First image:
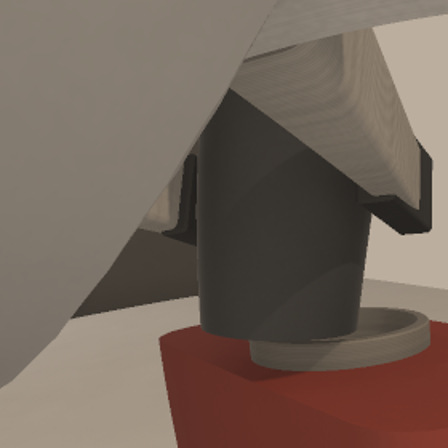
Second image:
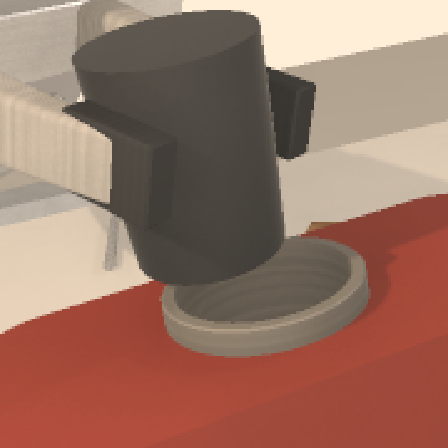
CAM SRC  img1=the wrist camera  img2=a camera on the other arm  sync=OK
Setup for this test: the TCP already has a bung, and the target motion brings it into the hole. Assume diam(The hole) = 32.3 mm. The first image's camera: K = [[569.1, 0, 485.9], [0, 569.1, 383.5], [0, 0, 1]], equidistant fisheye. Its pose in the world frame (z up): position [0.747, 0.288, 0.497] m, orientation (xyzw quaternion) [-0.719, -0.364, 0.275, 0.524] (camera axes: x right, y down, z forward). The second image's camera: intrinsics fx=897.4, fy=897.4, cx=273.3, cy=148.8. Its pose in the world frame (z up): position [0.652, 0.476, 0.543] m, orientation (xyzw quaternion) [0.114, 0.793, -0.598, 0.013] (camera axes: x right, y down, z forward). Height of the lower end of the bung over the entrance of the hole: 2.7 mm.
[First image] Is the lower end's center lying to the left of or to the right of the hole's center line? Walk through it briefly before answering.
Lower end at (279, 325), hole at (338, 322)
Gap along the axis ≈ 2.7 mm
Pushed straight in, it lands at (280, 340)
Its miss has a component of 59.2 px to the left
Scale that way ≈ 5.15 px/mm
Offset = 59.2 / 5.15 = 11.5 mm
=> Left
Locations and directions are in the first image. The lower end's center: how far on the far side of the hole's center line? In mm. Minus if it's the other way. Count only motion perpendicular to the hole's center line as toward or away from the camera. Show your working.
The first image: lower end at (279, 325), hole at (338, 322)
The second image: lower end at (211, 244), hole at (262, 278)
Let g be the gap along the axis, d the offset away from the first image's camera, and s the offset to the right in the first image
s ≈ -11.5 mm
In the first image it looks 0.5 mm out along the axis: 0.98 g + 0.18 d + 0.01 s = 0.5
In the second image it looks -8.6 mm across the axis (right is positive): 0.97 d - 0.22 s = -8.6
Solving: g = 2.7 mm, d = -11.5 mm
=> -11.5
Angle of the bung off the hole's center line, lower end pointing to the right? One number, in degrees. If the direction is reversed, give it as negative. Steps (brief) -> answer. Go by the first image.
Lower end at (279, 325)
30 mm back along its center line: (288, 157)
If it were straight, that would be at (268, 158)
The difference has a component of 19.7 px to the right
At about 5.64 px/mm, that's 19.7 / 5.64 = 3.5 mm
Its top leans asin(3.5 / 30) = 7° that way, so its lower end points to the left
=> -7
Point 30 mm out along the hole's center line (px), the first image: (330, 173)
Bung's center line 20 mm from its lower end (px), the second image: (190, 150)
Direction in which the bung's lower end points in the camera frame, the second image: [0.16, 0.90, 0.39]
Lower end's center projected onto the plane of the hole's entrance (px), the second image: (214, 257)
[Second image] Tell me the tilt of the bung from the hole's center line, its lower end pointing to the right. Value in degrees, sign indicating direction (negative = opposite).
1
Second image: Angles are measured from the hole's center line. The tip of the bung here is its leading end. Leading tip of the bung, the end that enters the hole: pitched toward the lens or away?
Away
